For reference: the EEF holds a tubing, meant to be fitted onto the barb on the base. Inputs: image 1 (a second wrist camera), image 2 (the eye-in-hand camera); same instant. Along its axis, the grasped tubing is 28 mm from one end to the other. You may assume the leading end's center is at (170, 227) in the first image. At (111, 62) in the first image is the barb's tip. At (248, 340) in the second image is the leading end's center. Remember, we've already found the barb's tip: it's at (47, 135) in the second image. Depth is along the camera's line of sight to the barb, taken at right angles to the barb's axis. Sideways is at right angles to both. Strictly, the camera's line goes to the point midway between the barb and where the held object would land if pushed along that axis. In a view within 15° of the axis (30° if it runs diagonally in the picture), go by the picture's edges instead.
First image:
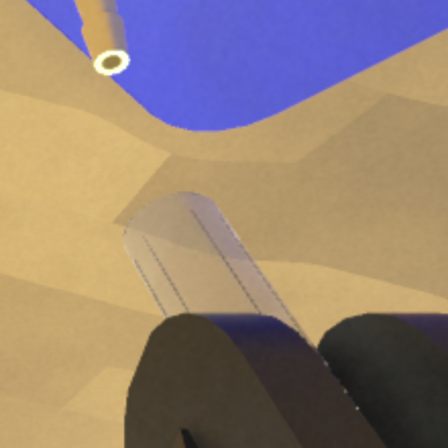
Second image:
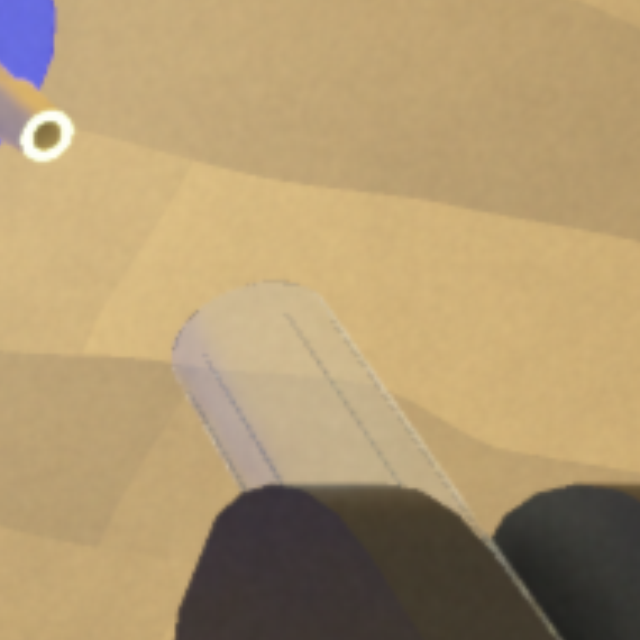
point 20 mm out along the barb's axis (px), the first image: (149, 211)
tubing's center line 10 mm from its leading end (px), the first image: (218, 305)
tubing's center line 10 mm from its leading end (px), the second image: (329, 467)
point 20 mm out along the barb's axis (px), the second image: (214, 258)
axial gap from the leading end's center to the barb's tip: 24.3 mm
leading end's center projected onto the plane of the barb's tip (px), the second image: (41, 177)
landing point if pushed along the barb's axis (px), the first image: (120, 41)
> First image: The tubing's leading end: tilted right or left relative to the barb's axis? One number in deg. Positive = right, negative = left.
-11.1
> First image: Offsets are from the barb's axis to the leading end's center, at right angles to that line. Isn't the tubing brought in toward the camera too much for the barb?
Yes
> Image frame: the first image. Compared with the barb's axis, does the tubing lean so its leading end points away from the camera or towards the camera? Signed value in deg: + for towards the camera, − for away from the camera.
-8.4
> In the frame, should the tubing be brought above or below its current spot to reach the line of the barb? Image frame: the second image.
Above
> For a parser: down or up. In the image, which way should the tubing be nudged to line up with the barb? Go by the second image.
up
